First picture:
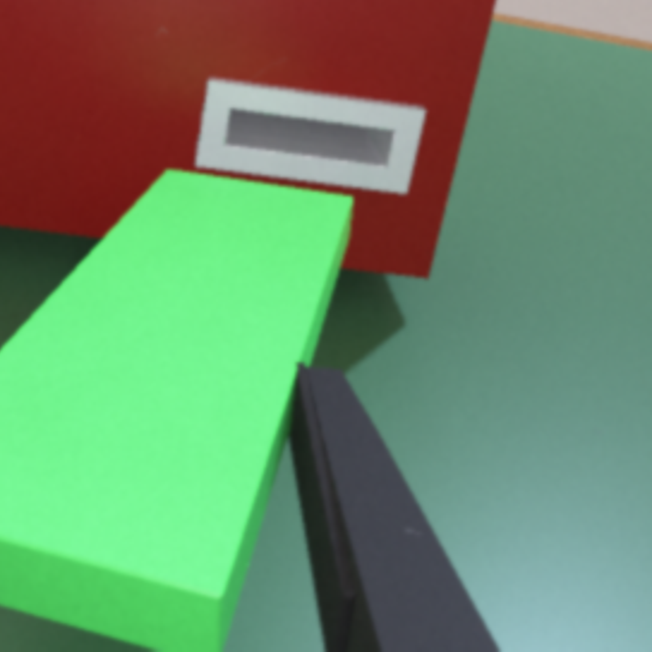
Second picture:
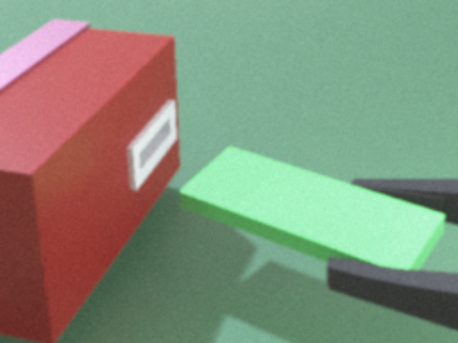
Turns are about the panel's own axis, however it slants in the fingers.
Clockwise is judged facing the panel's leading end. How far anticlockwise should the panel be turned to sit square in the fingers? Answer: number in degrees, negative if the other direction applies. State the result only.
2
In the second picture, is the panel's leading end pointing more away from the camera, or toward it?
away
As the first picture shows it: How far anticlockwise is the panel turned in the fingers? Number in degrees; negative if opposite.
2
